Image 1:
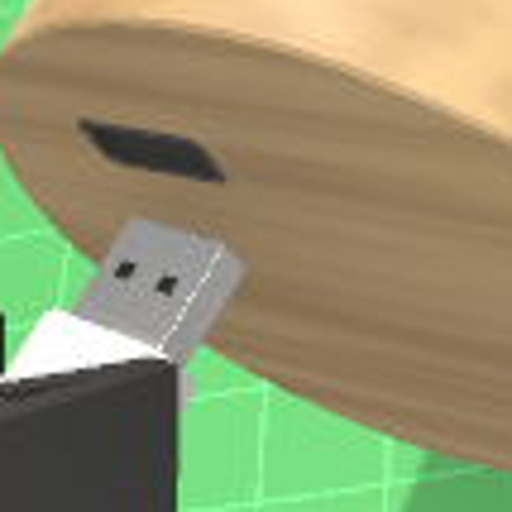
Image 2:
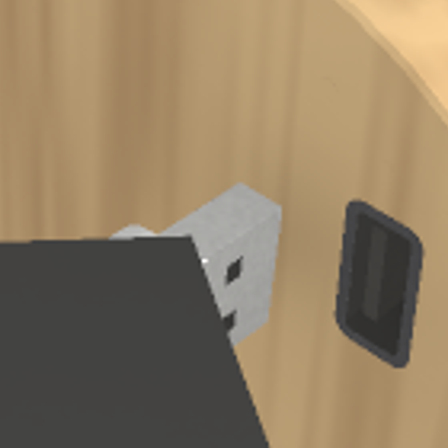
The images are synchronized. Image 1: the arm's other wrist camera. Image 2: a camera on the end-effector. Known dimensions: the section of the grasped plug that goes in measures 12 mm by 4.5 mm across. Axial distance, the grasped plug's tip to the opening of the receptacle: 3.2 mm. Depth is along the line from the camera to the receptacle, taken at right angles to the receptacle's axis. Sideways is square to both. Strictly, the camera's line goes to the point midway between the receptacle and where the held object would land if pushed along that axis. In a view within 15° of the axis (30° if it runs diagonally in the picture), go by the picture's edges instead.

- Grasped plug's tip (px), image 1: (189, 240)
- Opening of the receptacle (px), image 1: (151, 151)
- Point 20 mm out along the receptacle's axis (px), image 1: (43, 338)
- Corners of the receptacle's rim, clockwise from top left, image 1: (85, 126), (192, 144), (218, 177), (112, 157)
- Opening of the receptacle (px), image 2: (377, 285)
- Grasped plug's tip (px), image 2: (255, 252)
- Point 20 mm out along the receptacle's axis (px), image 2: (209, 427)
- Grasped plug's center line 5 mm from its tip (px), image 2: (214, 279)
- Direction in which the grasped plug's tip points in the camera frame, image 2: [0.70, -0.32, 0.63]
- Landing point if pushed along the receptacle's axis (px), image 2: (280, 232)
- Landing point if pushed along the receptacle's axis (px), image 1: (204, 211)
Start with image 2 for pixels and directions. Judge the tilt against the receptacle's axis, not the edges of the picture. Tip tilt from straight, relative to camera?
4.2° away from the camera.
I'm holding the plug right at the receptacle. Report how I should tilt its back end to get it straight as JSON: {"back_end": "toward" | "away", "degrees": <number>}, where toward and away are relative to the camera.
{"back_end": "away", "degrees": 4.2}
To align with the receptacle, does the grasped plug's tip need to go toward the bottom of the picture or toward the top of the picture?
Down
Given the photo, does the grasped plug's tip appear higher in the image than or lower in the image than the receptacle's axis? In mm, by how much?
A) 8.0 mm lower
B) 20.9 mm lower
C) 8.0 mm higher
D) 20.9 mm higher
C
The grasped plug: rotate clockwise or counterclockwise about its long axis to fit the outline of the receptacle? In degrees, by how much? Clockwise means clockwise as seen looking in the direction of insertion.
Clockwise, 0.7°
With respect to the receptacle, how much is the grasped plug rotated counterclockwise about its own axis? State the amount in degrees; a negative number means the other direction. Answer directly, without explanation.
0.7
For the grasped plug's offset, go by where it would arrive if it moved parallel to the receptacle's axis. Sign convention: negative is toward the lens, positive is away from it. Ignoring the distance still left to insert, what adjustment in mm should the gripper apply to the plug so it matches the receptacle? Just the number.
-5.6
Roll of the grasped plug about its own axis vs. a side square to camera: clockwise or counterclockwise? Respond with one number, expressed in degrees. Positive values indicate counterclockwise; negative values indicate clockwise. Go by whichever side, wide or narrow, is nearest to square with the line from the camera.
35.4
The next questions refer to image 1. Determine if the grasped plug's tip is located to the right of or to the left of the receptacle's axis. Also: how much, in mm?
Right, 7.0 mm
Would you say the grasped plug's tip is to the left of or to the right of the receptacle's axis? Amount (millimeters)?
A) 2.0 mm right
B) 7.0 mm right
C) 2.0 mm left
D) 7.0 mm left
B
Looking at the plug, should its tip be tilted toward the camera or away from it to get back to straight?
away
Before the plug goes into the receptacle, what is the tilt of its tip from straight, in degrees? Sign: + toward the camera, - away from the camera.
+3.3°
